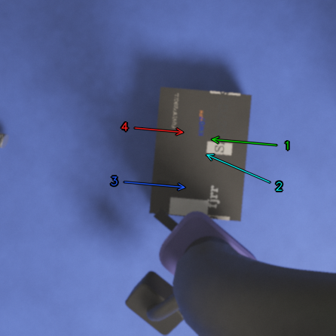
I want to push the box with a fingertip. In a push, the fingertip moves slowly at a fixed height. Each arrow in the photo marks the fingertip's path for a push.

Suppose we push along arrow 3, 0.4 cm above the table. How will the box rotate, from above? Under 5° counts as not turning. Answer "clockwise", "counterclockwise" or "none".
counterclockwise
